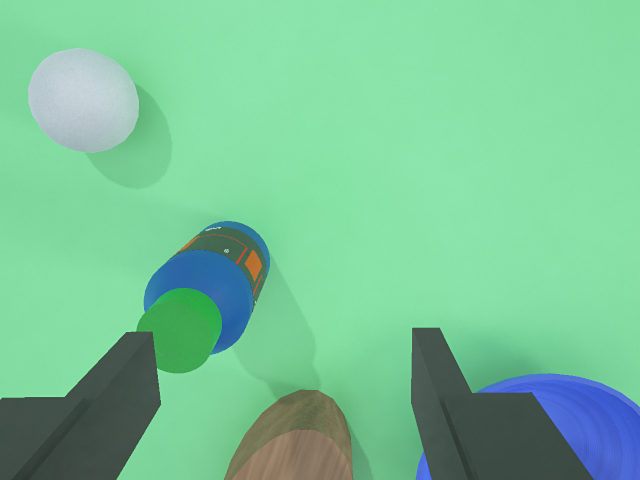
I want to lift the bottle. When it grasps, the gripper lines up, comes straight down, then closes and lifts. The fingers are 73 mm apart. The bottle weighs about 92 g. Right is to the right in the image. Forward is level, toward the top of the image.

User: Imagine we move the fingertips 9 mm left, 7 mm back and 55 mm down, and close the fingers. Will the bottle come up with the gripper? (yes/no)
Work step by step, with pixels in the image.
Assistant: Open fingertips: (185, 314) and (366, 312)
Their height above the table: 77 mm
Way in: a finger hits the bottle at (149, 313).
Answer: no

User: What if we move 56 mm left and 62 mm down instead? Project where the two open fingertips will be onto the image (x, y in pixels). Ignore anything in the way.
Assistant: (75, 290) and (250, 287)

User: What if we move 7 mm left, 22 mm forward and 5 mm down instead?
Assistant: (134, 289) and (385, 284)

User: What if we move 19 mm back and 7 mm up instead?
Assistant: (155, 438) and (411, 436)

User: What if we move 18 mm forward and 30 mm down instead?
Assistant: (185, 275) and (399, 271)

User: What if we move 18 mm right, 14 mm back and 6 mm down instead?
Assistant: (226, 398) and (464, 396)
